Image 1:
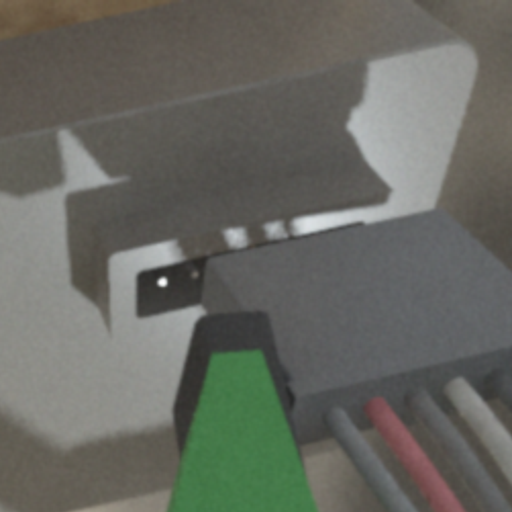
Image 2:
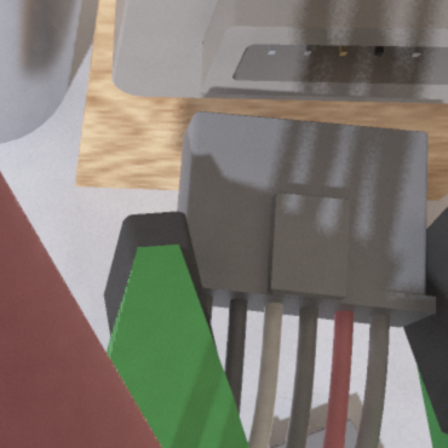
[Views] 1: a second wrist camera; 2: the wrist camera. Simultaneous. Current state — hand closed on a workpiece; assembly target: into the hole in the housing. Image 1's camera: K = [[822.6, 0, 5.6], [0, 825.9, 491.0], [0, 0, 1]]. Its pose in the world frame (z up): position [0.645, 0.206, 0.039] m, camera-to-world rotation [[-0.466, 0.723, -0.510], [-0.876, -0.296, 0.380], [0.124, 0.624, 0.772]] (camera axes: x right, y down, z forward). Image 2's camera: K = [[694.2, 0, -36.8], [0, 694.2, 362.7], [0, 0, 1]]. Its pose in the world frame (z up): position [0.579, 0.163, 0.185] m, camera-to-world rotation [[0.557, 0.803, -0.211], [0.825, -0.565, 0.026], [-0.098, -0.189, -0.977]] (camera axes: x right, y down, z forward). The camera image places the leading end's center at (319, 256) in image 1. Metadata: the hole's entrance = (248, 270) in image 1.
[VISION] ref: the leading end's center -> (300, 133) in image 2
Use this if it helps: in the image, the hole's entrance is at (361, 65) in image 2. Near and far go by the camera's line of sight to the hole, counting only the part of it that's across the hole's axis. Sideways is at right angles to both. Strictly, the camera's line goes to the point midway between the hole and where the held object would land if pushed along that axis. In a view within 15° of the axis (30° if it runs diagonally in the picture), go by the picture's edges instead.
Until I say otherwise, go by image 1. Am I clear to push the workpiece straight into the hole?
No. Swing the workpiece's tail end 2° left, pivoting on its leading end. Turn it 3° counterclockwise, as seen from its tail end. Move the workpiece 7.2 mm left and 1.3 mm away from the camera. Then guide it straight in.

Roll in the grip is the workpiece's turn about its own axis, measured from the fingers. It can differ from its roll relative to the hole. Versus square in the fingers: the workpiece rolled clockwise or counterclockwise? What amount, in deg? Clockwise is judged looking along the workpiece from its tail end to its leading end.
1° counterclockwise
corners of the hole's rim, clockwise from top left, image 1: (135, 271), (367, 219), (354, 270), (135, 320)
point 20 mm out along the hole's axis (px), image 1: (318, 378)
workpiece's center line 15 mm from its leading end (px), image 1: (389, 338)
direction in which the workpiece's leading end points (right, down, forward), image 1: [-0.23, -0.74, 0.63]
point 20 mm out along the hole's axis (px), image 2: (364, 219)
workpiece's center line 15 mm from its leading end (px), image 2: (294, 244)
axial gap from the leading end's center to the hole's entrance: 6.4 mm
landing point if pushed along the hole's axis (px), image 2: (300, 87)
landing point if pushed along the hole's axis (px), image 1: (296, 225)

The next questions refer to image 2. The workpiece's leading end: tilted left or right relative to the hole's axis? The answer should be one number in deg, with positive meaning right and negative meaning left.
2

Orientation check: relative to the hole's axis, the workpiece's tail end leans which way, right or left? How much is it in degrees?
2° left
